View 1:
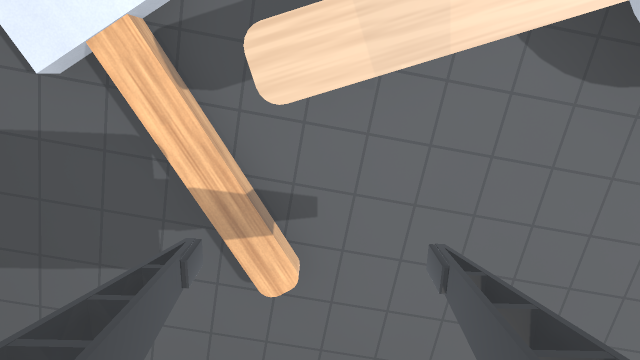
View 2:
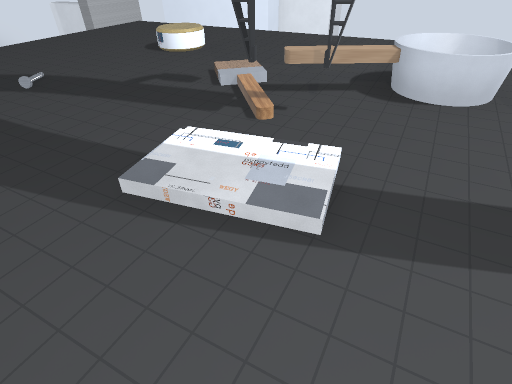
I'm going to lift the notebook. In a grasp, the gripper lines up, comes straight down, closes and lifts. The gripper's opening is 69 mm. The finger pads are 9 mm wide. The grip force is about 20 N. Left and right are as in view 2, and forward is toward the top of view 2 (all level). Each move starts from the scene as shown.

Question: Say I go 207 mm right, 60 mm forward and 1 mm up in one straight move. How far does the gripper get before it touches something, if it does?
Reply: About 99 mm

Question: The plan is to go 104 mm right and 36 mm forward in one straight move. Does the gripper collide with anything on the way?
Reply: Yes

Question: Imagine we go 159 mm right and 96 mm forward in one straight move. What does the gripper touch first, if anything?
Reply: The pan
